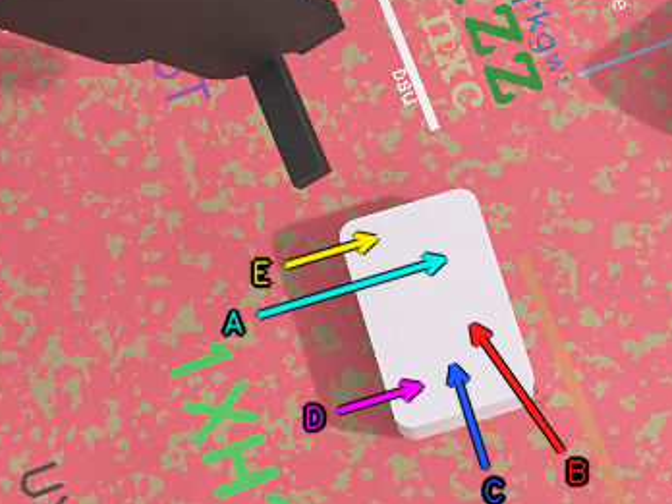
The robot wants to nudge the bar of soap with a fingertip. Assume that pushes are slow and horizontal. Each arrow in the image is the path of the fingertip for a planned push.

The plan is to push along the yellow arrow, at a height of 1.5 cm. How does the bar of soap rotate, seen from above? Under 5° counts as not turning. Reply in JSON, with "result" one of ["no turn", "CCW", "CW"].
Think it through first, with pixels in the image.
The push goes from [287, 264] to [373, 238].
In the image, it goes mostly right.
The center of mass is at [437, 314].
The push's line passes above the center of mass.
Pushing right, above the center of mass, turns it clockwise.
Answer: {"result": "CW"}
